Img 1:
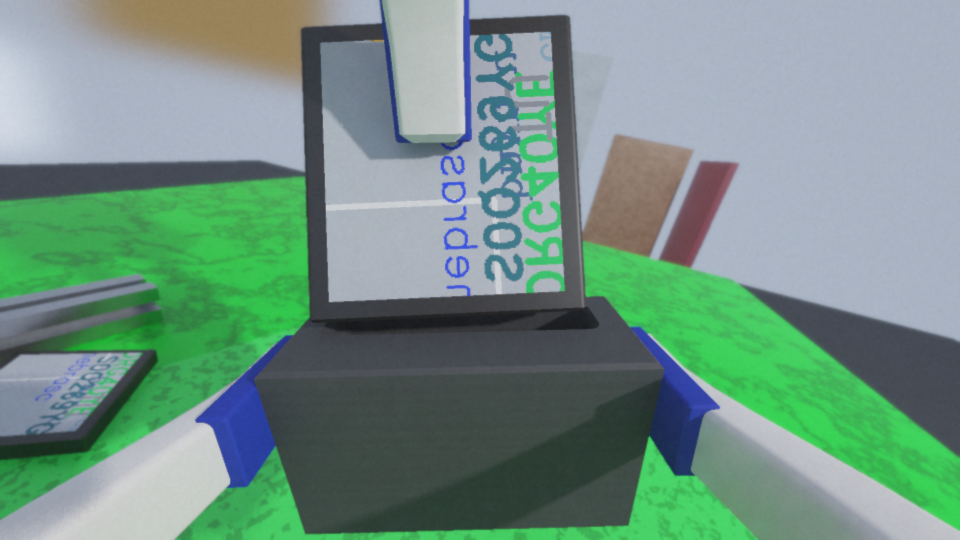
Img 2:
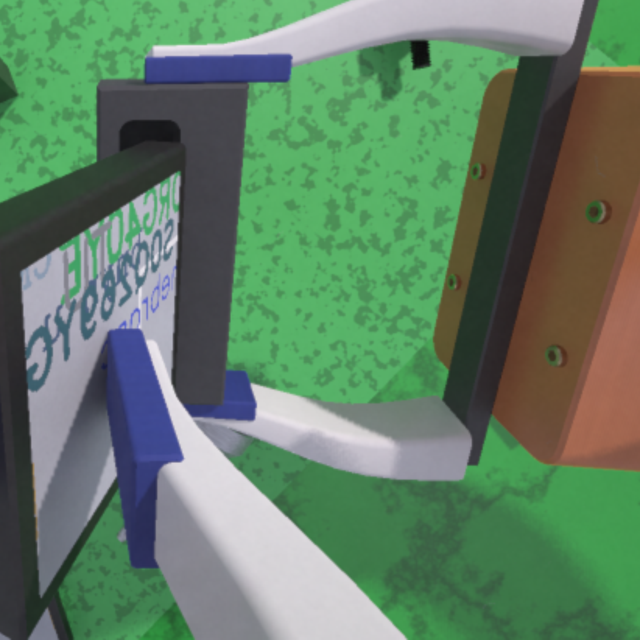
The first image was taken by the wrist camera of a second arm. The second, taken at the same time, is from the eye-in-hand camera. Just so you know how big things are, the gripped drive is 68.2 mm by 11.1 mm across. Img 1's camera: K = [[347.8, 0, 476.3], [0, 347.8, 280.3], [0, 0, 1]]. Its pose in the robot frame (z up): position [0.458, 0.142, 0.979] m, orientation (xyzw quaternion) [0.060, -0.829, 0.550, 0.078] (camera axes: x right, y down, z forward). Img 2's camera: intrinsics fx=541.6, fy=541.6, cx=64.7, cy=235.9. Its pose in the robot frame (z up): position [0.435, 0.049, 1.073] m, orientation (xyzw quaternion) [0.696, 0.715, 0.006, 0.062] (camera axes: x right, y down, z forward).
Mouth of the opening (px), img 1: (461,318)
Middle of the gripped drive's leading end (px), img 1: (449,315)
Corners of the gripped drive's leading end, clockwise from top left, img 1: (312,323), (328,319), (573,308), (583,310)
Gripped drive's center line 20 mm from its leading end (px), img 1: (446,238)
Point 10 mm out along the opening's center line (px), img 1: (459,284)
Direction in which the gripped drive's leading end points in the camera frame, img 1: [0.05, 1.00, -0.03]
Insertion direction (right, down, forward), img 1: [0.02, 0.92, 0.39]
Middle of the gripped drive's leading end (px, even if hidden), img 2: (160,275)
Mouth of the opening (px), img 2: (146,261)
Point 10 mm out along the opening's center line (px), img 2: (148,276)
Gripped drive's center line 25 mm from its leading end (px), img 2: (120,317)
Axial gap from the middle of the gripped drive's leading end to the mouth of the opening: 2.7 mm
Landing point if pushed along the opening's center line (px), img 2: (159,271)
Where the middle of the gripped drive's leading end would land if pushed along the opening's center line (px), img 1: (450,324)

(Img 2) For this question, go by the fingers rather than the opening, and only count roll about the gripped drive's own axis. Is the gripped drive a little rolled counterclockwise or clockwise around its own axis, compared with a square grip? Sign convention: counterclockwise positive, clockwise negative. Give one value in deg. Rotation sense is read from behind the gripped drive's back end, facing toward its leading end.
0

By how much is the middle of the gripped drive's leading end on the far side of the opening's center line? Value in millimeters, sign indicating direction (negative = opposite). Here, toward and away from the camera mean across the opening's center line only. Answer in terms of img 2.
3.4

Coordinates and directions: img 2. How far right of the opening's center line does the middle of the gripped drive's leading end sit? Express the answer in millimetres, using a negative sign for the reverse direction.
2.8

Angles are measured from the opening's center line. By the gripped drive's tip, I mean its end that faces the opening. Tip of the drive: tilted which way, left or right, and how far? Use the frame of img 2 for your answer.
24° to the right

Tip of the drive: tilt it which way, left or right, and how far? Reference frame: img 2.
24° to the left

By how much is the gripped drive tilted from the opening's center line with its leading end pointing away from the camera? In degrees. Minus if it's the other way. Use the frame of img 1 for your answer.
-24

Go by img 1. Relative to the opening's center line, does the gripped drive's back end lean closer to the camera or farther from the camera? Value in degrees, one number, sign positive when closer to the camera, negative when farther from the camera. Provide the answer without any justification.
-24
